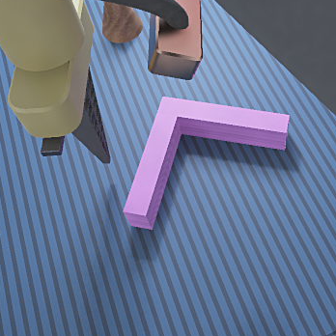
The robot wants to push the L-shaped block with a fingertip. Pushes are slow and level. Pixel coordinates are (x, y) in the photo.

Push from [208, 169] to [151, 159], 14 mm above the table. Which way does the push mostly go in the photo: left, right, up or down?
left

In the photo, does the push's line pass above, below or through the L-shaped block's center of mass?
Below it

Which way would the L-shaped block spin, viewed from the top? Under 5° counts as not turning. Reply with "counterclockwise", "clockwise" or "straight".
clockwise
